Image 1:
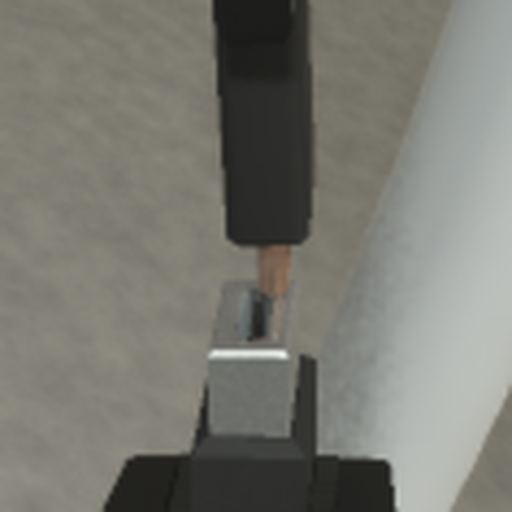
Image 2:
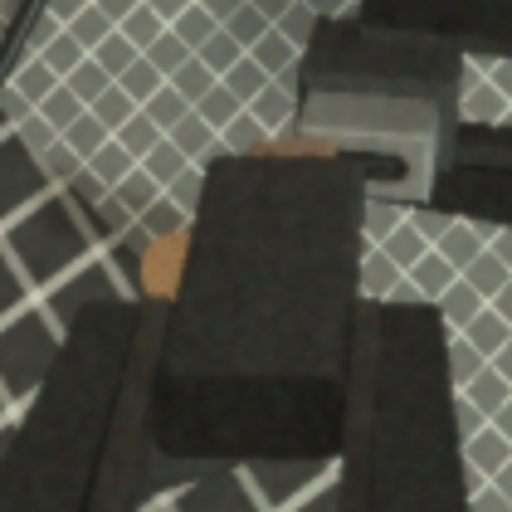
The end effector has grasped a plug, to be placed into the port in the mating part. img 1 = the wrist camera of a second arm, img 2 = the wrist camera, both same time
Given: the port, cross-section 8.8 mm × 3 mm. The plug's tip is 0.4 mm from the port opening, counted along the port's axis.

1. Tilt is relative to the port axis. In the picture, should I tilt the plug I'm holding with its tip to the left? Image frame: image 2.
No

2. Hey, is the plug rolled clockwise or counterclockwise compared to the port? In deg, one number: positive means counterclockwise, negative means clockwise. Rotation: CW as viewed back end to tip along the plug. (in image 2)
1

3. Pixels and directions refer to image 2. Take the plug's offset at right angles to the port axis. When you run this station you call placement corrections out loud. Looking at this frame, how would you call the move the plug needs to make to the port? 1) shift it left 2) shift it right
2

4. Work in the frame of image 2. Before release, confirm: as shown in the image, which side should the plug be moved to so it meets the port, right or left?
Right

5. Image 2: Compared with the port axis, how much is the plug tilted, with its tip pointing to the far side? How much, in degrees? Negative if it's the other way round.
0

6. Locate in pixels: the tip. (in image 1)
(275, 271)

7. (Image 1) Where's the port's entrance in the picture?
(255, 314)

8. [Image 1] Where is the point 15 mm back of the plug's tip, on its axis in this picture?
(268, 124)

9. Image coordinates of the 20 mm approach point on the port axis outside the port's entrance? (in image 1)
(251, 100)

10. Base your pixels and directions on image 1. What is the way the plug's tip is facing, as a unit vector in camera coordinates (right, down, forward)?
[0.01, 0.92, 0.39]

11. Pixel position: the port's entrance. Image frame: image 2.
(362, 165)

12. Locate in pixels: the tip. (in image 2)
(292, 150)

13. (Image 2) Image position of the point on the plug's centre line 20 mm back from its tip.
(273, 266)

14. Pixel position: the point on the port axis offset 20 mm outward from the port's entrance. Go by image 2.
(333, 277)

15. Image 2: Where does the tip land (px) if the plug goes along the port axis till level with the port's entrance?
(292, 148)

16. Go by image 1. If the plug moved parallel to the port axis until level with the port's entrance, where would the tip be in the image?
(275, 276)

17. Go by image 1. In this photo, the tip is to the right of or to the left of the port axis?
Right

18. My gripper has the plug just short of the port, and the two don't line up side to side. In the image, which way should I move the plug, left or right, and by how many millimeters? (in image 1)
Left, 1.9 mm
